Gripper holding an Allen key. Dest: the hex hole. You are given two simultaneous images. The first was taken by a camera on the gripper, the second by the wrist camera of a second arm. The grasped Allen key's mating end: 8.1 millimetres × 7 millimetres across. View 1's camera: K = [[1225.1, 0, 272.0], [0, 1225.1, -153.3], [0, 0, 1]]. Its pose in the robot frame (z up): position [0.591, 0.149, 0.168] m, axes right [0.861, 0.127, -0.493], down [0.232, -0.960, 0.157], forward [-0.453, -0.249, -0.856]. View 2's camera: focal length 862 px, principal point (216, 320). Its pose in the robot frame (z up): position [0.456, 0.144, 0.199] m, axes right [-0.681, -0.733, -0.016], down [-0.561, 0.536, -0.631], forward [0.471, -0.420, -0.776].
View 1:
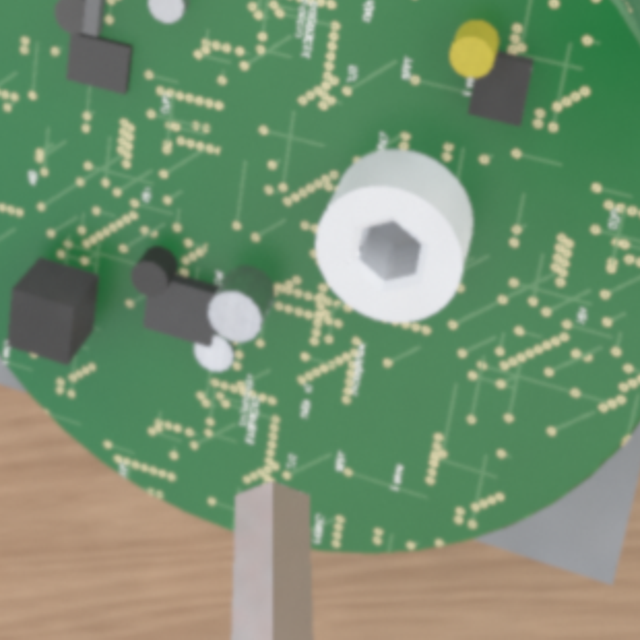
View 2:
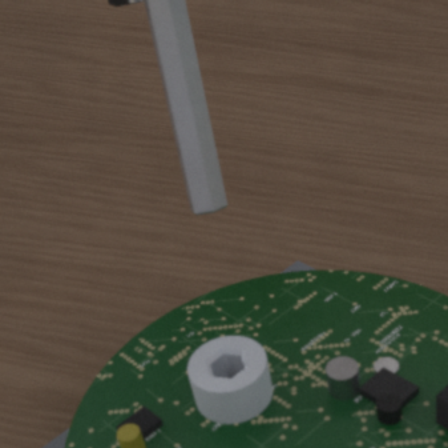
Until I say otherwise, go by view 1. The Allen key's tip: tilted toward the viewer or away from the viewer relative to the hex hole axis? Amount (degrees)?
10° toward

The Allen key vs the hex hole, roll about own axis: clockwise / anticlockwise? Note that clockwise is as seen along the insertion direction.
Anticlockwise

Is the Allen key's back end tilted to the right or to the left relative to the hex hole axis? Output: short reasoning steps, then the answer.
Tip at (272, 504)
10 mm back along its center line: (272, 609)
If it were straight, that would be at (241, 584)
The difference has a component of 38.4 px to the right
At about 11.57 px/mm, that's 38.4 / 11.57 = 3.3 mm
Its back end leans asin(3.3 / 10) = 19° that way, so its tip points to the left
Final answer: Right

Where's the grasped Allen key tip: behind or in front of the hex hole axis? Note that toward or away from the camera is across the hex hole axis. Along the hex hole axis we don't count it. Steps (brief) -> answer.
View 1: tip at (272, 504), hex hole at (387, 255)
View 2: tip at (209, 210), hex hole at (226, 363)
Let g be the gap along the axis, d the offset away from view 1's camera, and s the offset to the right in view 1
s ≈ -2.1 mm
In view 1 it looks 25.5 mm out along the axis: 0.53 g + 0.85 d + 0.01 s = 25.5
In view 2 it looks 3.6 mm across the axis (right is positive): 0.92 d - 0.4 s = 3.6
Solving: g = 43.3 mm, d = 3.0 mm
Final answer: Behind

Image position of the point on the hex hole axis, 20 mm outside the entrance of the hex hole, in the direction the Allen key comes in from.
(354, 346)

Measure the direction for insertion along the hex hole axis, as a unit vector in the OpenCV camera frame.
[0.28, -0.21, 0.94]

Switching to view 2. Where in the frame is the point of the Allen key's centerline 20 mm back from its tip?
(188, 111)

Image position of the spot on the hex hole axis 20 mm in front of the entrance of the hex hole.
(211, 298)

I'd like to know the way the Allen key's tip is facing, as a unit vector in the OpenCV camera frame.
[0.21, 0.93, 0.32]

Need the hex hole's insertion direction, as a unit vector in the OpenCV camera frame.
[0.17, 0.74, 0.64]

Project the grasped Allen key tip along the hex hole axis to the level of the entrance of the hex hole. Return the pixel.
(242, 361)

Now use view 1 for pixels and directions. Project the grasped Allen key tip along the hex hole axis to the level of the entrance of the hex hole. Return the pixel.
(365, 267)

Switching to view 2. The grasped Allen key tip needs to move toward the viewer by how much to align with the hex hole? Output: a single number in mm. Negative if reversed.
-0.6

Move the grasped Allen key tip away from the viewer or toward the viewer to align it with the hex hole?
Away
